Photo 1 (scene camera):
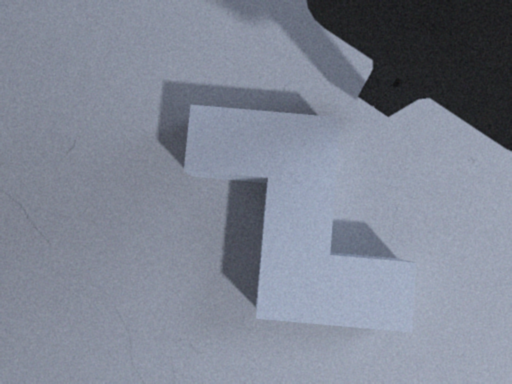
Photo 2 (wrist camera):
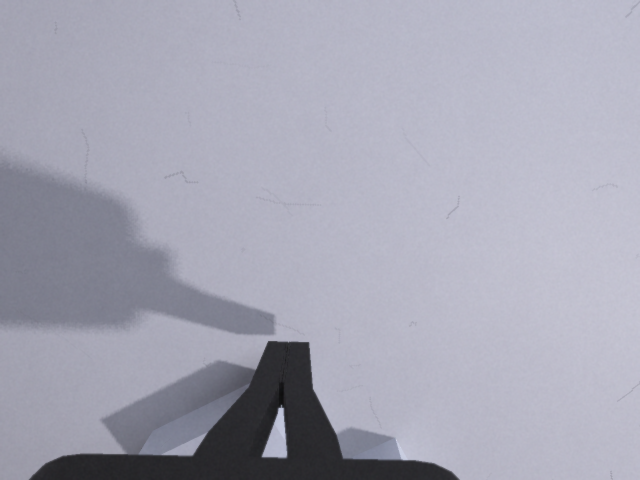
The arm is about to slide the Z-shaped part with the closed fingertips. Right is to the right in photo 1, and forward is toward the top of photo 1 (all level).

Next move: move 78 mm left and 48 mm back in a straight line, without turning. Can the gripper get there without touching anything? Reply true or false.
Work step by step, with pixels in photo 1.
Path of the gripper's tip: (379, 98) to (202, 205)
Height above the table: 15 mm to 15 mm
After 16 mm, a finger hits the Z-shaped part at (339, 117).
Answer: false
